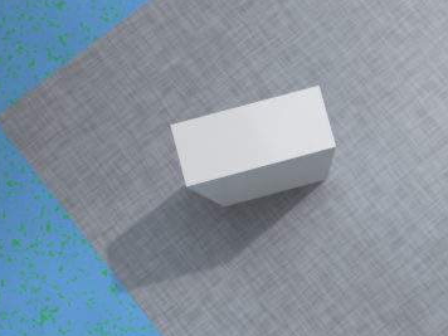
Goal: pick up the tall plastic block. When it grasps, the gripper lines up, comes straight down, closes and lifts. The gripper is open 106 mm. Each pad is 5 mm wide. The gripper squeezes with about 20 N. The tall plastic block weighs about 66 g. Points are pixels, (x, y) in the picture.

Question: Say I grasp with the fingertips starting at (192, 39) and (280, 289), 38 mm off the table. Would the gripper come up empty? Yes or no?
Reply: No
